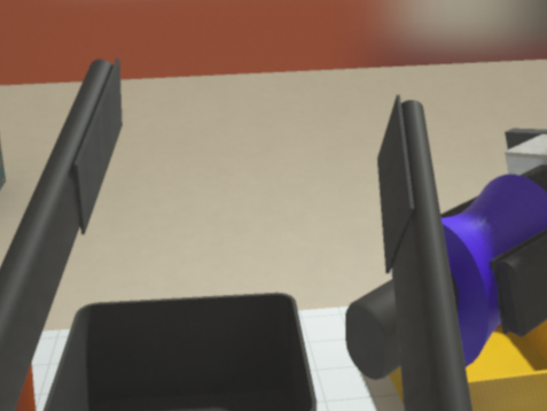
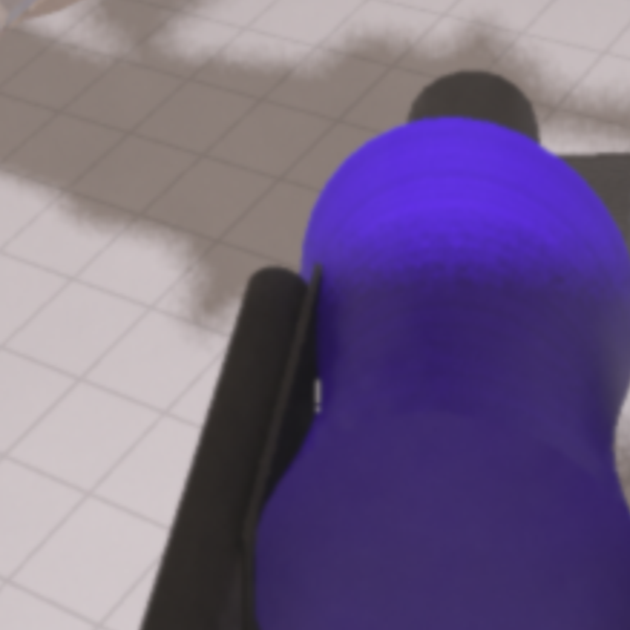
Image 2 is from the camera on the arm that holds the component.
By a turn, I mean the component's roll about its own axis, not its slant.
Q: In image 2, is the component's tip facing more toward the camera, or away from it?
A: Away
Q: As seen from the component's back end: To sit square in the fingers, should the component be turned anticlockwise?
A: No
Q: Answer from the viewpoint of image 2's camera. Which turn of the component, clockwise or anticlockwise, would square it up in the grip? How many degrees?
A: Clockwise, 15 deg
